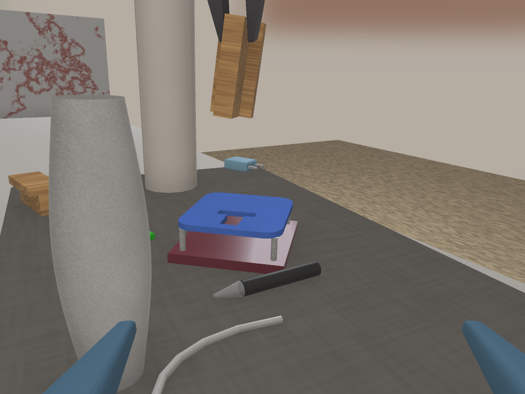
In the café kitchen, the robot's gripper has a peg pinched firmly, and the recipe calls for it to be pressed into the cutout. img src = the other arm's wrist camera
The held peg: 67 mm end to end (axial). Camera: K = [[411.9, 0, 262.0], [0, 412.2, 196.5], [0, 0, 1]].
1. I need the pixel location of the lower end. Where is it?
[227, 115]

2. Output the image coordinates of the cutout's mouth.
[233, 217]

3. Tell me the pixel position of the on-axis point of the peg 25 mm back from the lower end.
[232, 80]

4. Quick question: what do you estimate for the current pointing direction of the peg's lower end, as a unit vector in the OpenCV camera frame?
[-0.15, 0.95, 0.29]

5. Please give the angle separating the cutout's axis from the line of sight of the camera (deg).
70

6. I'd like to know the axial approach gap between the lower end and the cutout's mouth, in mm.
86.1

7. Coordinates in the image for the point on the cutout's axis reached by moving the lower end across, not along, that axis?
[234, 113]

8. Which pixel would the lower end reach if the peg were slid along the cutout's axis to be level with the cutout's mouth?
[227, 224]

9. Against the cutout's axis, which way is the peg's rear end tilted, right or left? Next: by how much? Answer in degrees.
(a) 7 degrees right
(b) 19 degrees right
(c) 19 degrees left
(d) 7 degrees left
a

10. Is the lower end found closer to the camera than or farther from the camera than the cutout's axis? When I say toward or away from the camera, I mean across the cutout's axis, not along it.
closer

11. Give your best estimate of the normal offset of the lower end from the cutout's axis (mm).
17.4
